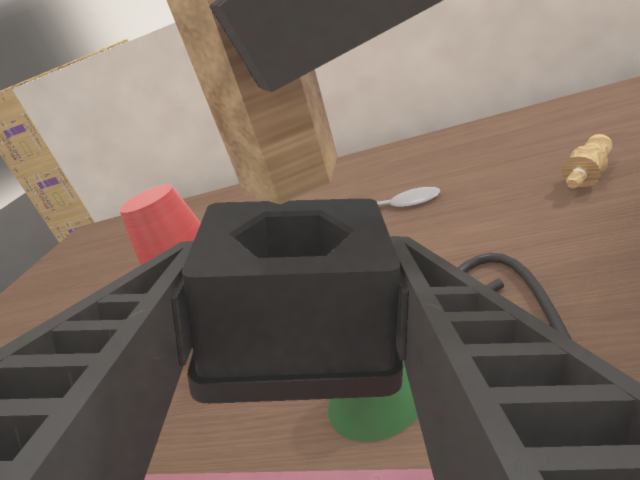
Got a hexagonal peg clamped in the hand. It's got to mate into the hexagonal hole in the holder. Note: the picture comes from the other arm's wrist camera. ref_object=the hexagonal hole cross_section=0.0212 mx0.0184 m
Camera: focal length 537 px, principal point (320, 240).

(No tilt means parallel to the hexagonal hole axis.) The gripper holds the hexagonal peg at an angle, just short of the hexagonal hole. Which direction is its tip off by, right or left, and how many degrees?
Right, 14 degrees

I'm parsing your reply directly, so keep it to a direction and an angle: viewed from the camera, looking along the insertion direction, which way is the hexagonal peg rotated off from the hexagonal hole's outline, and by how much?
counterclockwise 16°

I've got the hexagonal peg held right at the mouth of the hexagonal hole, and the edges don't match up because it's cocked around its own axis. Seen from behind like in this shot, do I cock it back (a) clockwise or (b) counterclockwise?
a

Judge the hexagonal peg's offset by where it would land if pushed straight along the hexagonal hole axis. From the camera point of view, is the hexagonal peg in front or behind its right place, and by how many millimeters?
Behind, 3 mm

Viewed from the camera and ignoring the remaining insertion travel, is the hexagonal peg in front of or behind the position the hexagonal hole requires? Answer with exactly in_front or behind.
behind

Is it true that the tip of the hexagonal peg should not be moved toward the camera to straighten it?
No

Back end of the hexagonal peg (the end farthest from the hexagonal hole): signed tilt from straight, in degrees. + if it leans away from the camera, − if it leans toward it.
-11°

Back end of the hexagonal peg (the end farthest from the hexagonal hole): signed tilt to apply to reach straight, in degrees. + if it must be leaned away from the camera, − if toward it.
11°
